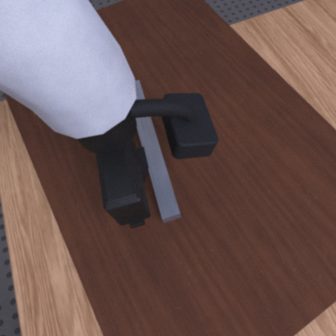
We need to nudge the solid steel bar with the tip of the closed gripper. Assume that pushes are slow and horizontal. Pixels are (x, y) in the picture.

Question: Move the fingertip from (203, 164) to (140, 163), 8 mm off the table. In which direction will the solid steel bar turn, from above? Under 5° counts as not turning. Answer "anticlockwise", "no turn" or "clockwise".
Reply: clockwise
